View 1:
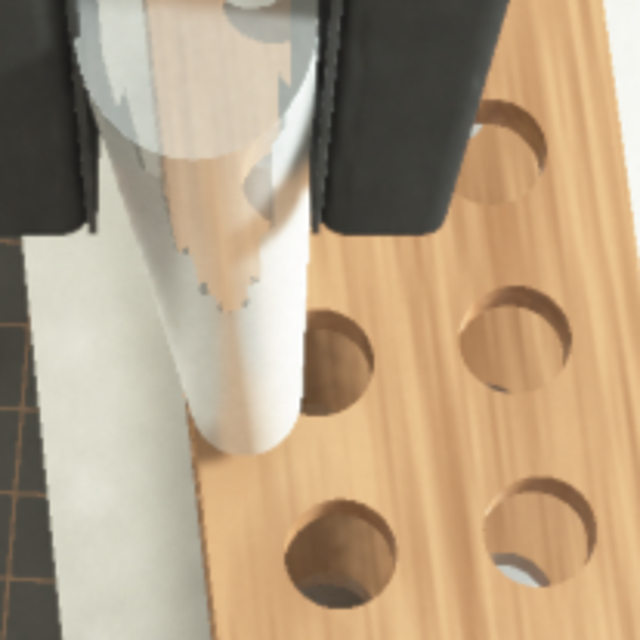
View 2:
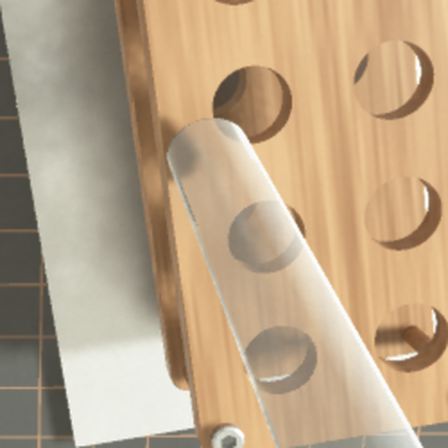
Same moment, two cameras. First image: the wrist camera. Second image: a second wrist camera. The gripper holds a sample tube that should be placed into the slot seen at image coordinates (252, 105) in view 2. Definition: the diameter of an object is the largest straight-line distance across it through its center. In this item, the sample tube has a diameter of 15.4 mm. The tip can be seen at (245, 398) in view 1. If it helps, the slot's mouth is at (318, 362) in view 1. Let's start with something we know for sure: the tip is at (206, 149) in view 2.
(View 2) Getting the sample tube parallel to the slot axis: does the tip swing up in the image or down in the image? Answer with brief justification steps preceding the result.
Tip at (206, 149)
50 mm back along its center line: (293, 335)
If it were straight, that would be at (312, 246)
The difference has a component of 95.9 px down in the image
At about 6.81 px/mm, that's 95.9 / 6.81 = 14.1 mm
Its back end leans asin(14.1 / 50) = 16° that way, so its tip points up in the image
Answer: down
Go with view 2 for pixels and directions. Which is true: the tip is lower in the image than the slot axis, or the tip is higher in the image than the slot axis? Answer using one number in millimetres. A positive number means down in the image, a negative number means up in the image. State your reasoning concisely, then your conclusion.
Tip at (206, 149), slot at (252, 105)
Gap along the axis ≈ 4.2 mm
Pushed straight in, it lands at (200, 144)
Its miss has a component of 39.2 px down in the image
Scale that way ≈ 4.91 px/mm
Offset = 39.2 / 4.91 = 8.0 mm
Answer: 8.0
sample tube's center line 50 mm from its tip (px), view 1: (231, 294)
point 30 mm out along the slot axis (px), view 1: (331, 229)
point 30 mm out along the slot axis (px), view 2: (315, 143)
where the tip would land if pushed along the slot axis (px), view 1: (245, 413)
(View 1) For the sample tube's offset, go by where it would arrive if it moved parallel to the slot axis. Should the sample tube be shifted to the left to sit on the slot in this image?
No
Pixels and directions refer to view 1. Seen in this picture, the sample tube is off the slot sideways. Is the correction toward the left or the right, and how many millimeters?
Toward the right, 10.0 mm
